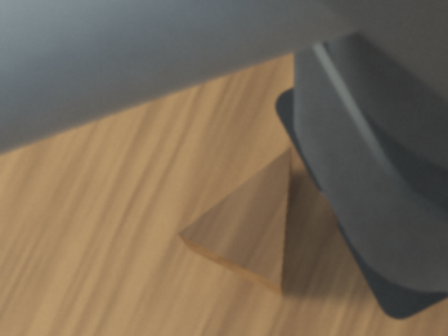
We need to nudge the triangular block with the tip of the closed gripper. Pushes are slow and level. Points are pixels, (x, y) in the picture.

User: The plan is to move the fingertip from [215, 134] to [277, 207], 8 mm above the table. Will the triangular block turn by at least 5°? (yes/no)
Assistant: yes
